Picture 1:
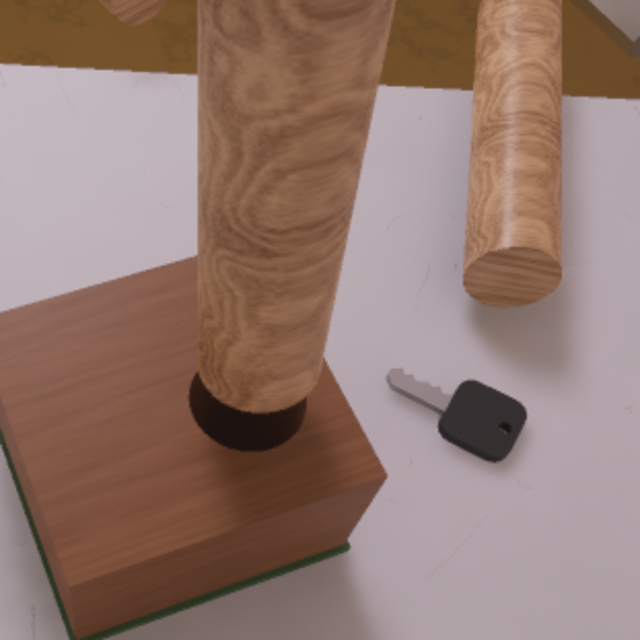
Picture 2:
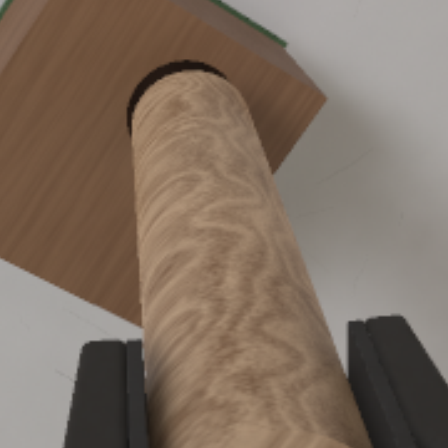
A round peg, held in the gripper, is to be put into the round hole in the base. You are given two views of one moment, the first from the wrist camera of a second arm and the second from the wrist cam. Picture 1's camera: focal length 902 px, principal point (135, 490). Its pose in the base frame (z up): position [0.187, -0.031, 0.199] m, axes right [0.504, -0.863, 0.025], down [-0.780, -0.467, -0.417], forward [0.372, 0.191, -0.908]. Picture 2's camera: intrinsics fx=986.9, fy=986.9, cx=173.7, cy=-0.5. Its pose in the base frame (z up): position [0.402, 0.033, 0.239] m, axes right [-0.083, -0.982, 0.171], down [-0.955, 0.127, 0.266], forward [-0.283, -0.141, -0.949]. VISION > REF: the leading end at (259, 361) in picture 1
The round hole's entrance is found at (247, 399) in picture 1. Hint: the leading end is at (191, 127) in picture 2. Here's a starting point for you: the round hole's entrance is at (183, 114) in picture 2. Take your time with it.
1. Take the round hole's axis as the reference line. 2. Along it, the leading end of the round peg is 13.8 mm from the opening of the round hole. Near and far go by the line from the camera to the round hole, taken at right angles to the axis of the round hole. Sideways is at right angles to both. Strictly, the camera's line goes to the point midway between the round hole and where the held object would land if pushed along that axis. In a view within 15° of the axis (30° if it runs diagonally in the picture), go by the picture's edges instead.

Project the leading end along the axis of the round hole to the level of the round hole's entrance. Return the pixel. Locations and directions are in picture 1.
(250, 391)
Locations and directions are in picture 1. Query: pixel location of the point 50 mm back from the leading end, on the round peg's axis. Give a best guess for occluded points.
(275, 199)
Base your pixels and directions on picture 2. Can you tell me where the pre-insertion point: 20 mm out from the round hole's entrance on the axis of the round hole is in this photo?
(198, 146)
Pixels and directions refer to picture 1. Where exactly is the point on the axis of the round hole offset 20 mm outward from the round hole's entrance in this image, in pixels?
(259, 354)
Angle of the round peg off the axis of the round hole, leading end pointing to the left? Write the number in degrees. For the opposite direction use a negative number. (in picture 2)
-5
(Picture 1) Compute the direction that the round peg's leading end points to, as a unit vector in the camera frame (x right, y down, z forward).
[0.06, 0.48, 0.88]
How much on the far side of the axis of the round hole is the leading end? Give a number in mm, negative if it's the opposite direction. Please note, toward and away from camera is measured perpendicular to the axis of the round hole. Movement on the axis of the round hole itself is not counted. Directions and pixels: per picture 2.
-2.3
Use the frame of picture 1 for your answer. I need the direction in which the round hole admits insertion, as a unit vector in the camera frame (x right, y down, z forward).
[-0.02, 0.42, 0.91]
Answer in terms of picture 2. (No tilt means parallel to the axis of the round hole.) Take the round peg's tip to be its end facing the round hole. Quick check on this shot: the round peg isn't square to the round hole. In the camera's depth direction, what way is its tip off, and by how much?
Away from the camera, 3°
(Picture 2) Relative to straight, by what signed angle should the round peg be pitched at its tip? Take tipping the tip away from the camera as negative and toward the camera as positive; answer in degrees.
+3°
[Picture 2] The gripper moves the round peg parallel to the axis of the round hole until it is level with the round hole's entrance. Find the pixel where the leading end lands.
(181, 106)
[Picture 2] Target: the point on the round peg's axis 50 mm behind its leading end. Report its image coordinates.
(211, 226)
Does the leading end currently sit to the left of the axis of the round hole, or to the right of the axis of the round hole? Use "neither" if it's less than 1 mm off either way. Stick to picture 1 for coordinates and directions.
neither
